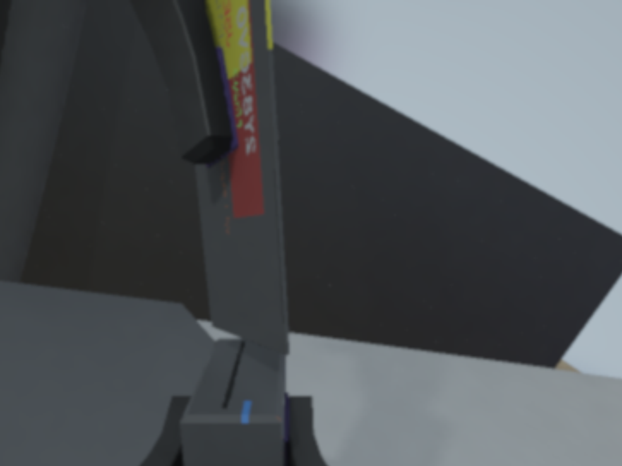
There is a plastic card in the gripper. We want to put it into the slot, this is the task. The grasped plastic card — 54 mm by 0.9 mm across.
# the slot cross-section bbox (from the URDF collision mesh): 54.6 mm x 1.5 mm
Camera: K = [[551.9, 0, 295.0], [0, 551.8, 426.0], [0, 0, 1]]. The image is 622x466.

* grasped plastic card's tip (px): (244, 338)
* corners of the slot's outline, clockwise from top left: (240, 341), (245, 341), (227, 406), (221, 406)
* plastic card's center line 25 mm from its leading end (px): (236, 241)
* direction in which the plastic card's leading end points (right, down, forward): [0.05, 0.94, 0.33]
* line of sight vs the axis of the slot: 69.9°
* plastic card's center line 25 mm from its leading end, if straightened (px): (240, 242)
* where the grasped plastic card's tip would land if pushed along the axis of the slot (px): (246, 378)
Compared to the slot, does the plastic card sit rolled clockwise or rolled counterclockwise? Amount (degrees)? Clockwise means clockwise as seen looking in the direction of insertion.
26.6° counterclockwise
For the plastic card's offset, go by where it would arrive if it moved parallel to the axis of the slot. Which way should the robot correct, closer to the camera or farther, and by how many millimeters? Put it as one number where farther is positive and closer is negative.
+8 mm
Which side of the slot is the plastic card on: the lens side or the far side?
the lens side
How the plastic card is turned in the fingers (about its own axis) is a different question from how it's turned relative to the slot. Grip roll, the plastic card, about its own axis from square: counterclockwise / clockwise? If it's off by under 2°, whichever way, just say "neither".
clockwise
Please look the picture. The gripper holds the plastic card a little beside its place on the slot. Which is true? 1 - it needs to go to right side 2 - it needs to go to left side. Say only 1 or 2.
2
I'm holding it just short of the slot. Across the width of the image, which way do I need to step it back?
To the left.
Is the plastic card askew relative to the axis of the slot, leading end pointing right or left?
right
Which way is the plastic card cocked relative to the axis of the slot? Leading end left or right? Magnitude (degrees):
2.3° right
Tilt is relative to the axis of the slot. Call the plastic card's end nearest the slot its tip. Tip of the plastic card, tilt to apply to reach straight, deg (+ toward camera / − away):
-7.2°
